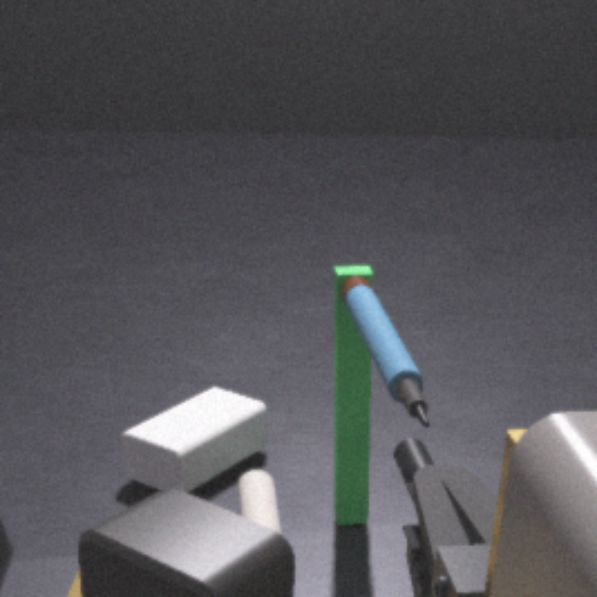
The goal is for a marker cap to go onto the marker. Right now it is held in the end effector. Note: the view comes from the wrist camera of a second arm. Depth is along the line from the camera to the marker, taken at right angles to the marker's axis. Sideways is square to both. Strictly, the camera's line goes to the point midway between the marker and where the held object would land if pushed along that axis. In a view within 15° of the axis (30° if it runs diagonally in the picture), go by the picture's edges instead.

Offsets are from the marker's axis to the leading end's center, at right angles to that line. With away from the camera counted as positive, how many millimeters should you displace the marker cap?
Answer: -4.0 mm
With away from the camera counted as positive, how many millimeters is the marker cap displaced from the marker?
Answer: 4.0 mm
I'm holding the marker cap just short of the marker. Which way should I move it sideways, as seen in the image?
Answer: Right.
